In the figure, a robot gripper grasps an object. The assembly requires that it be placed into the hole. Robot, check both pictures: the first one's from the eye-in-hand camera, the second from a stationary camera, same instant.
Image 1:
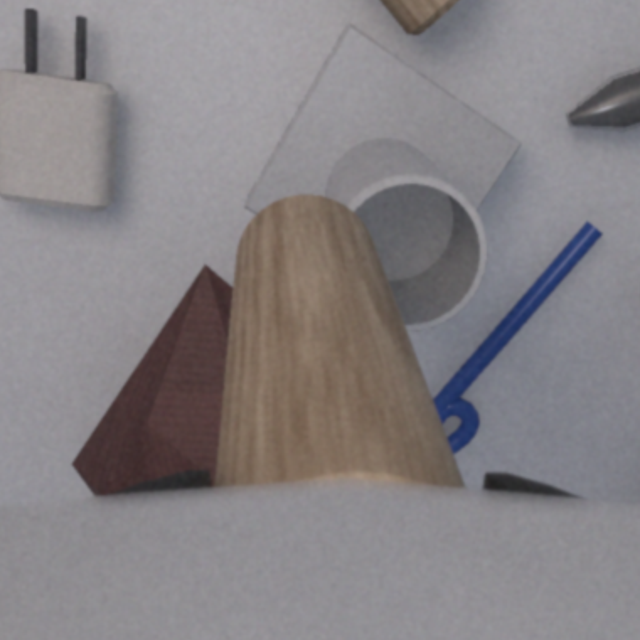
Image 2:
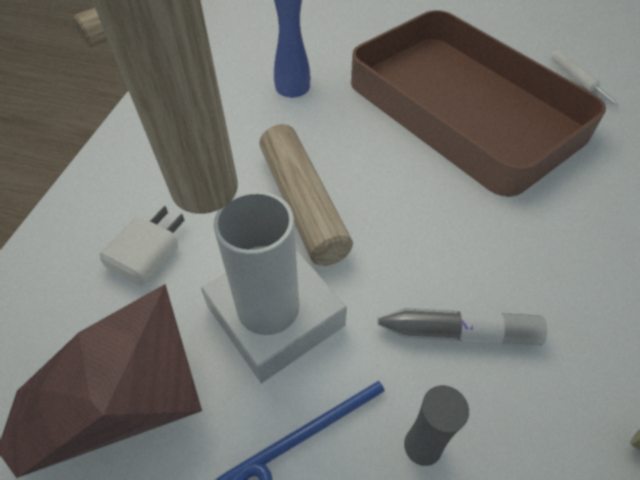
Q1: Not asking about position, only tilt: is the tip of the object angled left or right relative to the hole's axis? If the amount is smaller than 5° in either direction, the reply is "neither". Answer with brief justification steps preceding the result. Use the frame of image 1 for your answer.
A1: Tip at [306, 261]
50 mm back along its center line: [321, 371]
If it were straight, that would be at [304, 345]
The difference has a component of 15.7 px right
At about 7.27 px/mm, that's 15.7 / 7.27 = 2.2 mm
Its tail end leans asin(2.2 / 50) = 3° that way, so its tip points left
Answer: neither
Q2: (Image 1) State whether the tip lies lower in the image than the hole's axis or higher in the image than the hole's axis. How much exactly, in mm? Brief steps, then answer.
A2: Tip at [306, 261], hole at [409, 256]
Gap along the axis ≈ 9.2 mm
Pushed straight in, it lands at [306, 251]
Its miss has a component of 6.6 px up in the image
Scale that way ≈ 5.02 px/mm
Offset = 6.6 / 5.02 = 1.3 mm
Answer: Higher, 1.3 mm
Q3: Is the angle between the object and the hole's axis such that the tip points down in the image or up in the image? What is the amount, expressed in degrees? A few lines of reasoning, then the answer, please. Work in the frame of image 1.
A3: Tip at [306, 261]
50 mm back along its center line: [321, 371]
If it were straight, that would be at [304, 345]
The difference has a component of 27.6 px down in the image
At about 6.88 px/mm, that's 27.6 / 6.88 = 4.0 mm
Its tail end leans asin(4.0 / 50) = 5° that way, so its tip points up in the image
Answer: Up, 5°
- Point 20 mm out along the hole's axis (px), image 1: [420, 281]
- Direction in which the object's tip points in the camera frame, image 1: [-0.10, -0.46, 0.88]
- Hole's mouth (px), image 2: [253, 220]
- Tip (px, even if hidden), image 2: [205, 189]
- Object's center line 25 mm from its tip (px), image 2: [192, 146]
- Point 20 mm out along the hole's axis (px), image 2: [247, 186]
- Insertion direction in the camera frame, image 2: [0.00, 0.59, 0.81]
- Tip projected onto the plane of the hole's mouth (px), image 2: [209, 204]
